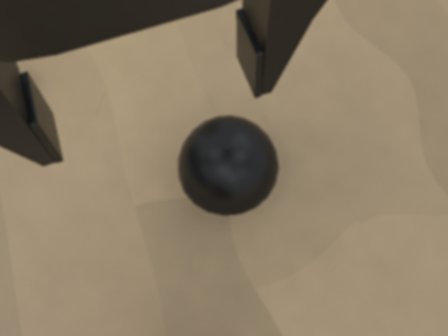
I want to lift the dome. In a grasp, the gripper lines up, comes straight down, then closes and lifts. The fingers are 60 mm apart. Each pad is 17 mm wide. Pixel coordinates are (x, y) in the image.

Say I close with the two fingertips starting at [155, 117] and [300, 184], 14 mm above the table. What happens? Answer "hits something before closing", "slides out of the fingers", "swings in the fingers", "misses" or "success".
slides out of the fingers
